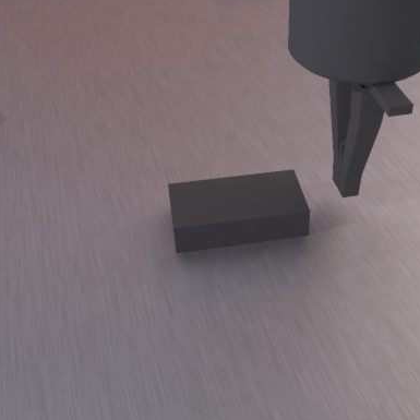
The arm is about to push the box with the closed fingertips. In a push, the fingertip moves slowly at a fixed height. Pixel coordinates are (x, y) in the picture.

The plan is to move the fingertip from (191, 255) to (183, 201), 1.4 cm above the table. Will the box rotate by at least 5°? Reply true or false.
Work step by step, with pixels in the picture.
In the picture, it goes mostly up.
The center of mass is at (237, 209). Projected to the push's height, it's at (237, 204).
The push's line passes left of the center of mass.
Pushing up, left of the center of mass, turns it clockwise.
Answer: true
